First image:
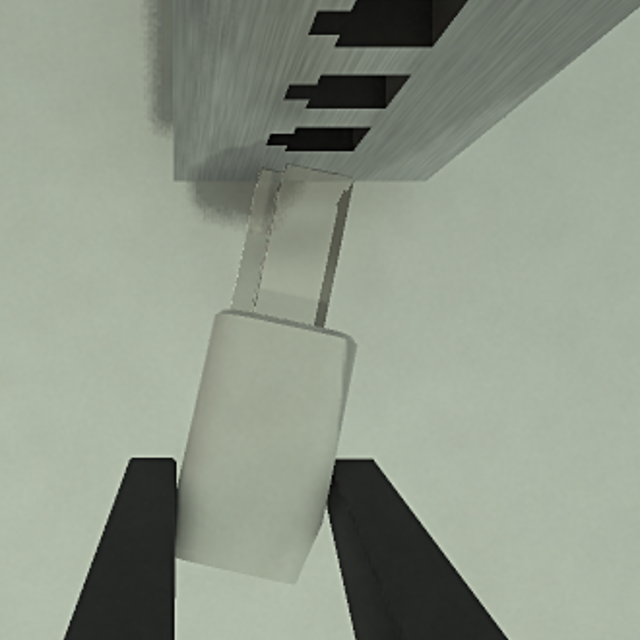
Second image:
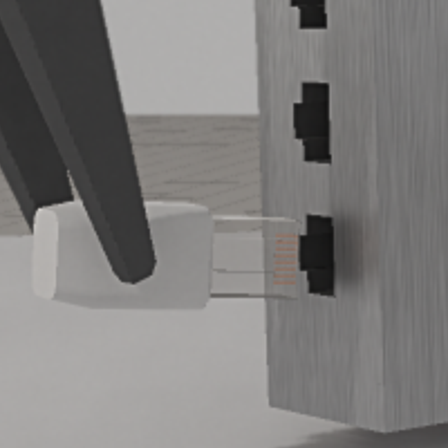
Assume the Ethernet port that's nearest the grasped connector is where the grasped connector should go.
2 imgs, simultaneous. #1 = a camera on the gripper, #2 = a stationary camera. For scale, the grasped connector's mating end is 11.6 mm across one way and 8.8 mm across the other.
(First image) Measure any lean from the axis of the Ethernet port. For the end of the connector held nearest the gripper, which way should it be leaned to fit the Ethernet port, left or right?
right
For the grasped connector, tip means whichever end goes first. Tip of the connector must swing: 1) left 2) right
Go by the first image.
1
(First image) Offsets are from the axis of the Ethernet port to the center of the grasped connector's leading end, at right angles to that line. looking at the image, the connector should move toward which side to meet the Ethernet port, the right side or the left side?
the right side
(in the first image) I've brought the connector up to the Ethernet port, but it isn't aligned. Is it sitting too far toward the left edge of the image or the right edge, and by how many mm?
The left edge, 1.3 mm
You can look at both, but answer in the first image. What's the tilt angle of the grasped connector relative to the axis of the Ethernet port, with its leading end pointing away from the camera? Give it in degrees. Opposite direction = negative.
+7
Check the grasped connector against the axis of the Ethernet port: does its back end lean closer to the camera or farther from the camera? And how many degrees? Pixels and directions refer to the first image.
closer, 7°
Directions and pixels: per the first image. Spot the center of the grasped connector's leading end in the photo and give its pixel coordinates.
(313,184)
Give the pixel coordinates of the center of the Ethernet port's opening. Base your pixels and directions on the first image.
(326,139)
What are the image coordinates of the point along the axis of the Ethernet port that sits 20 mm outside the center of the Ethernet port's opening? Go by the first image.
(327,341)
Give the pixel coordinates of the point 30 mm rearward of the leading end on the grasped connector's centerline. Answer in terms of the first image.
(251,483)
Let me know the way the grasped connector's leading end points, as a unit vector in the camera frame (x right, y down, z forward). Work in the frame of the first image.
[0.22, -0.97, 0.14]
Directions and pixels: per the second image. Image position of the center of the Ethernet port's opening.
(320,255)
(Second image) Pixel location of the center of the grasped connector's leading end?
(290,257)
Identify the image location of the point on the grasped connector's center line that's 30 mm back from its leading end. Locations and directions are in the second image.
(99,254)
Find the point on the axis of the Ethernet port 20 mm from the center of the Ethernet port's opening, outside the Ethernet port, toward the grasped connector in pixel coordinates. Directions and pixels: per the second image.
(208,269)
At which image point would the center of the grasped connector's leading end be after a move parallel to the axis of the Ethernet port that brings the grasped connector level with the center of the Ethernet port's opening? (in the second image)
(315,254)
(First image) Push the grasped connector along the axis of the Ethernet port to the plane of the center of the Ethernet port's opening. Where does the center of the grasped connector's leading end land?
(313,139)
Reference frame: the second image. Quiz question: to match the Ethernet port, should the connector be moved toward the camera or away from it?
Toward it
